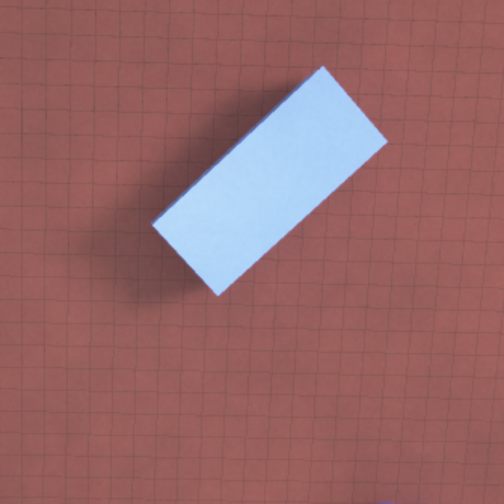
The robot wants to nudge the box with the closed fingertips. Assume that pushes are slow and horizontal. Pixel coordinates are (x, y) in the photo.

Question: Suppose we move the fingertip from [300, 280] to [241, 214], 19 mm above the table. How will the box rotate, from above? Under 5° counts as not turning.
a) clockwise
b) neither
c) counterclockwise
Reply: a
